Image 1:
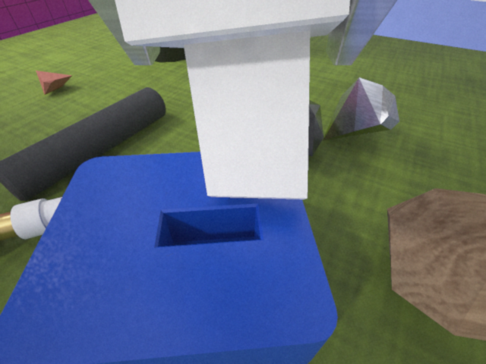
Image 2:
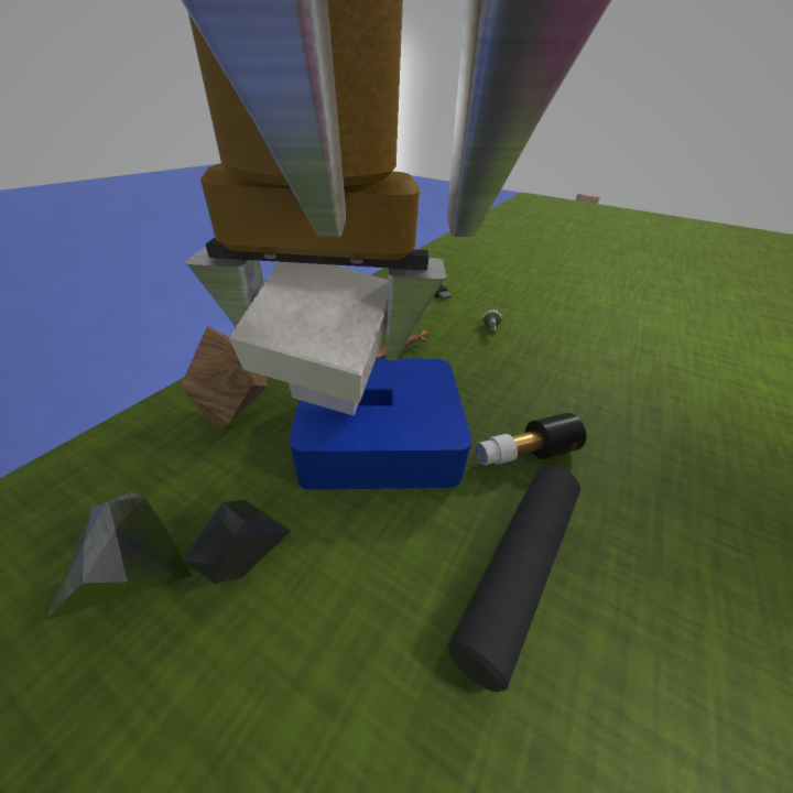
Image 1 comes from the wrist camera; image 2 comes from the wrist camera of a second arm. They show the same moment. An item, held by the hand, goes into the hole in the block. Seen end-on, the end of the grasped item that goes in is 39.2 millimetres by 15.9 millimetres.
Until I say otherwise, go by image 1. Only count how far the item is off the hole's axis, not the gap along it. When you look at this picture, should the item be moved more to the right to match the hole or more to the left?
left
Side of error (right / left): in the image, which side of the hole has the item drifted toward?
Right
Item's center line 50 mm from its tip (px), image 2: (323, 348)
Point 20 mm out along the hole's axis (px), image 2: (361, 372)
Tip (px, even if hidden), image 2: (327, 396)
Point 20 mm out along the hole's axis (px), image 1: (204, 190)
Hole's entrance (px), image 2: (362, 396)
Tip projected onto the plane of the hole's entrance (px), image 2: (328, 406)
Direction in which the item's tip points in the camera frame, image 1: [0.08, 0.91, 0.42]
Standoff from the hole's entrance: 7.9 mm
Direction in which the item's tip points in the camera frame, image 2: [-0.12, 0.49, 0.87]
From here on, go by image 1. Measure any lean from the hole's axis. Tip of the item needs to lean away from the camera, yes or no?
Yes
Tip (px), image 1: (258, 190)
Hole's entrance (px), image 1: (209, 224)
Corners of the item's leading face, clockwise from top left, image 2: (303, 379), (359, 396), (352, 414), (295, 397)
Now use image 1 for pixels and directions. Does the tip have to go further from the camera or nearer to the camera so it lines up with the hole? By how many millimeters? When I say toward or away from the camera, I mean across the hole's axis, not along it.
Nearer, 10.4 mm
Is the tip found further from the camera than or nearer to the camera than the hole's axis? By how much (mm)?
Further, 10.4 mm
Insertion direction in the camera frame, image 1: [0.00, 0.70, 0.71]
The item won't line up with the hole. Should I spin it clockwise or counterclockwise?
Spin it 16.0° counterclockwise.
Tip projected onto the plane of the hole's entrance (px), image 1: (257, 202)
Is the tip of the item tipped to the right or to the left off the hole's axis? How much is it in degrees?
Right, 3.9 degrees
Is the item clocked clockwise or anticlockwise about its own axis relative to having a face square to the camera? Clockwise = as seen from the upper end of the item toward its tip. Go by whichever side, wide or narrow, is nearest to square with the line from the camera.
Clockwise
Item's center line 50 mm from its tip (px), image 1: (249, 58)
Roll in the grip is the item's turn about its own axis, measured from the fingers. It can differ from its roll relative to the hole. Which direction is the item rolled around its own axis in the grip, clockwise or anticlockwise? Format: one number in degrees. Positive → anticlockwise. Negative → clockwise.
-12.2
